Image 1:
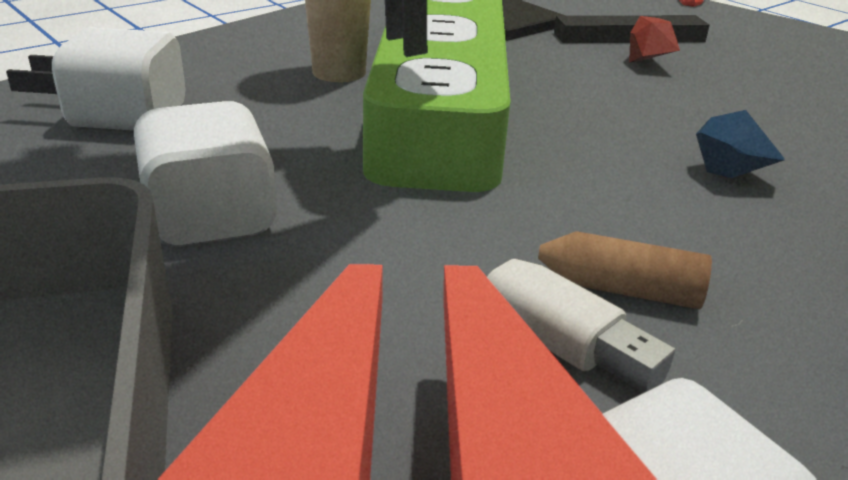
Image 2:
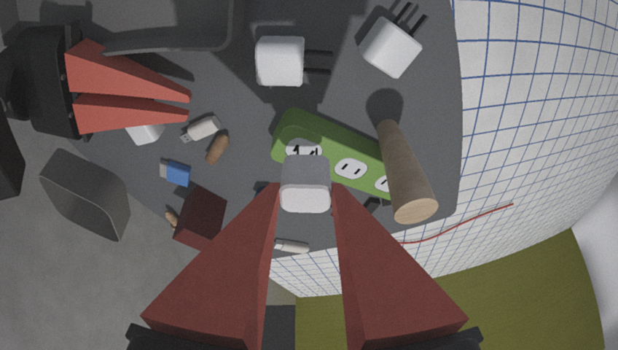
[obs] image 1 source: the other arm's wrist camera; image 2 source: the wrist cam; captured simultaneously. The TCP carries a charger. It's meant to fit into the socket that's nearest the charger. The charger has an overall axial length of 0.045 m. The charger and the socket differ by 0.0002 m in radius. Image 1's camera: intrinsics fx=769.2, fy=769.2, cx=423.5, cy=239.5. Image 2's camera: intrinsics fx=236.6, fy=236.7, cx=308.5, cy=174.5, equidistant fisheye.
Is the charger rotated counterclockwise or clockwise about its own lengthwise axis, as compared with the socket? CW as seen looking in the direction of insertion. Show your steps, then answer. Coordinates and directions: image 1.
Across its tip, its midline runs from (395,48) to (417,44)
Matched to the socket, that would run from (394,46) to (418,46)
So it's rolled about 26° counterclockwise
So: Counterclockwise

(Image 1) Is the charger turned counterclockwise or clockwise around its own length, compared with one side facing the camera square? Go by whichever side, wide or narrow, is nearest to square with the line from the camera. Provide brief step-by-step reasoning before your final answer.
Across its tip, its midline runs from (395,48) to (417,44)
Square to the camera, that would run from (394,47) to (418,46)
So it's rolled about 21° counterclockwise
So: Counterclockwise

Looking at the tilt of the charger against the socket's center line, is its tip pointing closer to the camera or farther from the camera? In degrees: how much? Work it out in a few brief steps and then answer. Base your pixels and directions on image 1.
Tip at (406,46)
10 mm back along its center line: (405,10)
If it were straight, that would be at (407,9)
The difference has a component of 0.6 px closer to the camera
At about 1.13 px/mm, that's 0.6 / 1.13 = 0.5 mm
Its back end leans asin(0.5 / 10) = 3° that way, so its tip points farther from the camera
So: 3° farther
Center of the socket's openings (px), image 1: (436,75)
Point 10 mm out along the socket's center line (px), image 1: (438,39)
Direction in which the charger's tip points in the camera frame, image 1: [0.01, 0.81, 0.59]
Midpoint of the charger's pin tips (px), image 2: (307,150)
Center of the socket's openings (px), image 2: (303,151)
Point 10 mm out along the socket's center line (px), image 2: (303,160)
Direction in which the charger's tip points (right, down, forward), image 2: [0.02, -0.70, 0.71]
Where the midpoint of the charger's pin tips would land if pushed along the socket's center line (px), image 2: (307,142)
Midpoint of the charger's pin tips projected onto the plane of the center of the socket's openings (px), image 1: (405,75)

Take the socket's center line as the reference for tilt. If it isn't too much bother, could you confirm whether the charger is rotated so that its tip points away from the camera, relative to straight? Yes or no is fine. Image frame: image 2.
Yes
